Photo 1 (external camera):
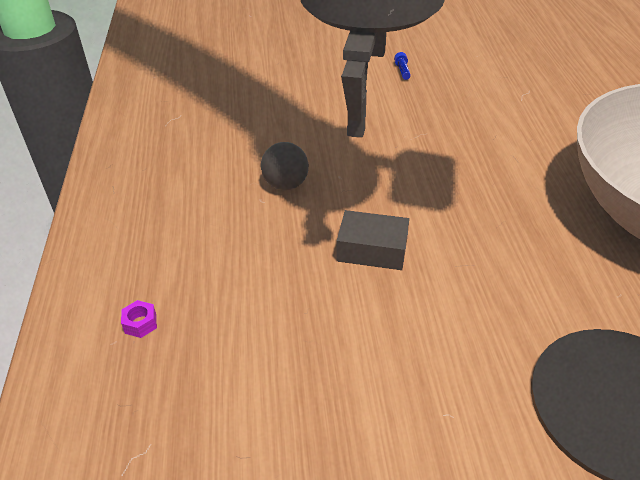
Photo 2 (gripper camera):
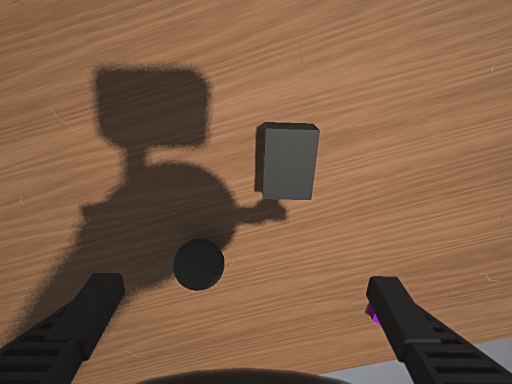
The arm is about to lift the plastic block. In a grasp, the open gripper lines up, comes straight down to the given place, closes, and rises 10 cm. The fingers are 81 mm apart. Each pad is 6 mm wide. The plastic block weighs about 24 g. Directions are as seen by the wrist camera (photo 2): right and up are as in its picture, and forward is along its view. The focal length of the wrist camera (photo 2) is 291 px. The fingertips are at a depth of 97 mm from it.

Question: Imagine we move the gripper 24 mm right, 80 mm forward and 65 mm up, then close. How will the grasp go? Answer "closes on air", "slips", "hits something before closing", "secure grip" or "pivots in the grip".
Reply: secure grip

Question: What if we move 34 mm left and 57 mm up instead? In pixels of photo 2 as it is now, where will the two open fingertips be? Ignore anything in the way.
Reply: (20, 111) and (265, 117)

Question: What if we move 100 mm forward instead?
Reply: (191, 236) and (311, 238)

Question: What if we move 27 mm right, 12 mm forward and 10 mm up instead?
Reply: (212, 245) and (426, 248)

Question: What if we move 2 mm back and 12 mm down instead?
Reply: (122, 320) and (368, 322)

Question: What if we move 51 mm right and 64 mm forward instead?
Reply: (270, 246) and (415, 248)
